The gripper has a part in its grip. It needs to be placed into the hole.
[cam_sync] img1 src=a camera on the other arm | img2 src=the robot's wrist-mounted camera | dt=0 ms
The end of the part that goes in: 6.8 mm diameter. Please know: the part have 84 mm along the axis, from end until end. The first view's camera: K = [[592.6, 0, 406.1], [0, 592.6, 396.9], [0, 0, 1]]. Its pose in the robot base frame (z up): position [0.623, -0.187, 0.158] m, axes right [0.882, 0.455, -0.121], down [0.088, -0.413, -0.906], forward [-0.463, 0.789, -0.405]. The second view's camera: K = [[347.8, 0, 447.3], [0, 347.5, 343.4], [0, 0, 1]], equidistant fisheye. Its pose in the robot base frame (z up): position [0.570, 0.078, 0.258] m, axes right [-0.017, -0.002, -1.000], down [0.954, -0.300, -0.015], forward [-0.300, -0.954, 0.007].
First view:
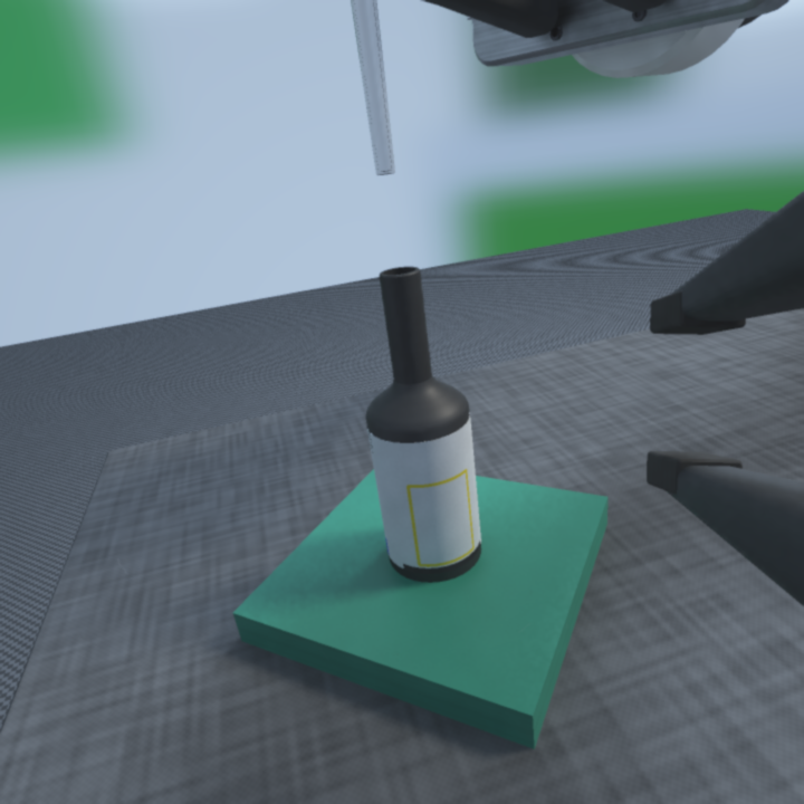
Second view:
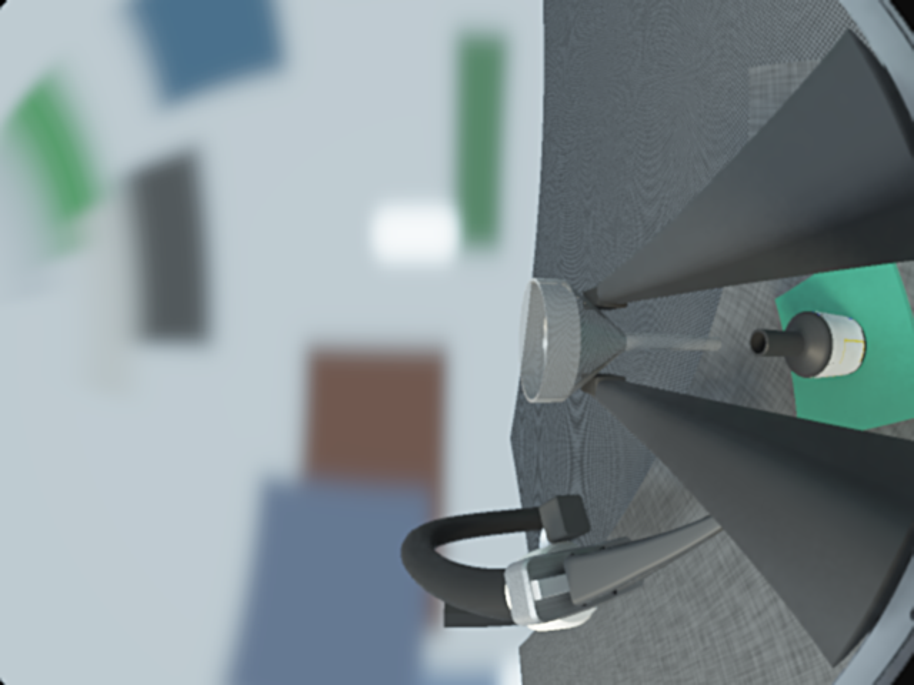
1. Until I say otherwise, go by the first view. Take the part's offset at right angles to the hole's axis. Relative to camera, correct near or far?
Far
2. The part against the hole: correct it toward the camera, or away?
away
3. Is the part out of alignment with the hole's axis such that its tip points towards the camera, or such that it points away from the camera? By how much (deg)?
away, 0.2°
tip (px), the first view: (385, 174)
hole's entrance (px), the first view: (399, 271)
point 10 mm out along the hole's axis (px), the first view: (395, 237)
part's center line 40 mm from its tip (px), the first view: (364, 9)
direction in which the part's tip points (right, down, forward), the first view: [0.12, 0.91, 0.41]
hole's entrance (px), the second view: (758, 342)
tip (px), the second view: (717, 343)
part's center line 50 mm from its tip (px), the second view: (619, 341)
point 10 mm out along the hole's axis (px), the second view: (745, 342)
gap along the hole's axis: 28.1 mm
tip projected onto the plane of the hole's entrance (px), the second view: (756, 344)
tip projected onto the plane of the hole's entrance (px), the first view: (398, 272)
